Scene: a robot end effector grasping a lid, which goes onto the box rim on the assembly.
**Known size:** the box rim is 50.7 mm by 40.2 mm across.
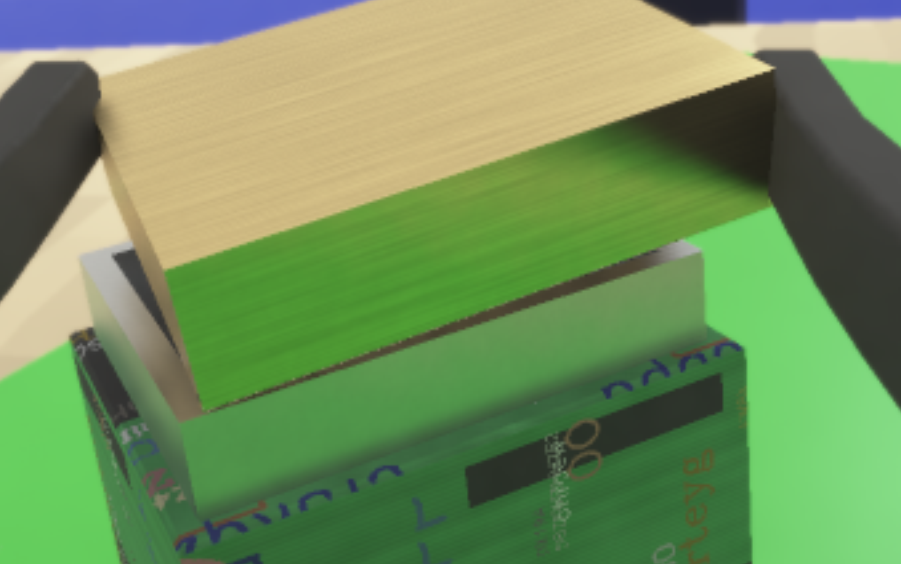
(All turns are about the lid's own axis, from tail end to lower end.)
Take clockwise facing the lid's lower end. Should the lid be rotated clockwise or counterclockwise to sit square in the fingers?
counterclockwise
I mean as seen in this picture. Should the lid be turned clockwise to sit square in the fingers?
yes
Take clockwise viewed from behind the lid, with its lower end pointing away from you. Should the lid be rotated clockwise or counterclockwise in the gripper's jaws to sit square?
clockwise
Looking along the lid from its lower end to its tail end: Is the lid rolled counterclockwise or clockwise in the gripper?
clockwise
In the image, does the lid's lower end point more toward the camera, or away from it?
away
